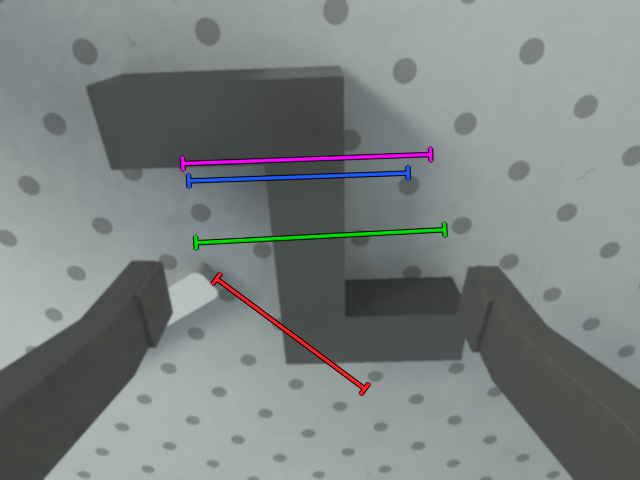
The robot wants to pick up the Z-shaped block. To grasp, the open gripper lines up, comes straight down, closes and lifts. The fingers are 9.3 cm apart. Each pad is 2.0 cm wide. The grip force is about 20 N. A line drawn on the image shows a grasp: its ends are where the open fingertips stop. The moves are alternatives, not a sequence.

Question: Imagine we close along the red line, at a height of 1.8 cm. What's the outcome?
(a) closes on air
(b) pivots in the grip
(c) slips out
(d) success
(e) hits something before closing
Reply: c

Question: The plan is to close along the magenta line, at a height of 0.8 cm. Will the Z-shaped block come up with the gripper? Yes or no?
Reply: No
